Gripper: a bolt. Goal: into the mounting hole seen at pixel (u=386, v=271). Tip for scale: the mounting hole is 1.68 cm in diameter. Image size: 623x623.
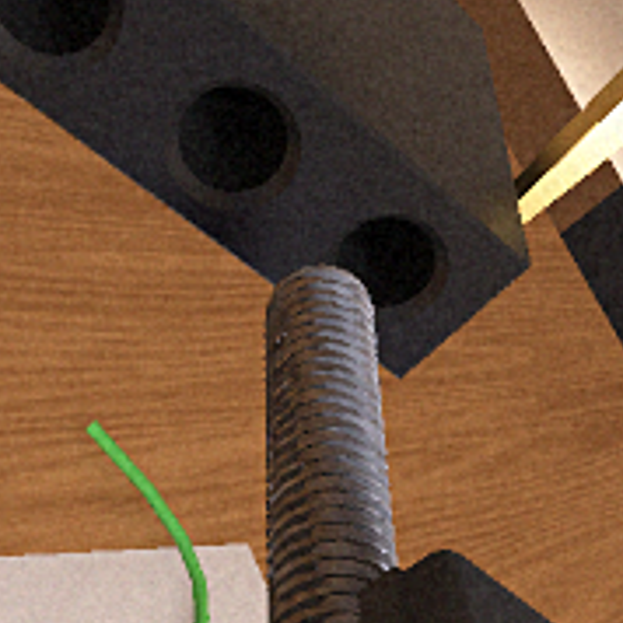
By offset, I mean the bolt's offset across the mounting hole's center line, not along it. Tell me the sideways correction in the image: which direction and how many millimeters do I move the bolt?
Right, 10.8 mm
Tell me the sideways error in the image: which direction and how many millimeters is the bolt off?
Left, 10.8 mm
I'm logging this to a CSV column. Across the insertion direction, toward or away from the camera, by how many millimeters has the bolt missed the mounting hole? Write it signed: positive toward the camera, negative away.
11.8
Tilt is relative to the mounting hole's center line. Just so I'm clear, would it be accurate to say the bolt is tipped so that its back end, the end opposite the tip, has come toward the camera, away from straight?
Yes
